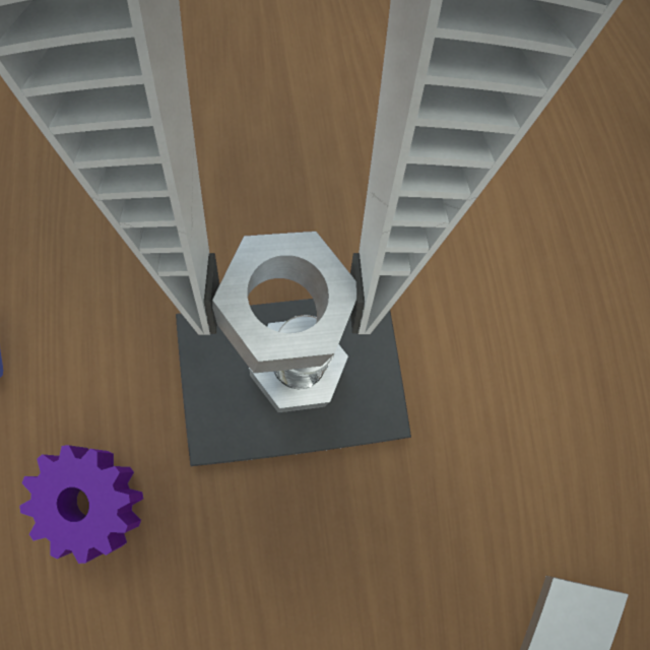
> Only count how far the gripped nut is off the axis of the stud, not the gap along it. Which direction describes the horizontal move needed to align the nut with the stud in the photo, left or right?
Right
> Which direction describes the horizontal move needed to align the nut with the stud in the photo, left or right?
Right
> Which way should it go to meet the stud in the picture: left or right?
Right
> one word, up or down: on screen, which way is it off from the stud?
up
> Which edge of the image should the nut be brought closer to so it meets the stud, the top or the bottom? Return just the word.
bottom
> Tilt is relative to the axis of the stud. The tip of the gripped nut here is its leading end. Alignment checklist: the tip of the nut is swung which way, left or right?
left
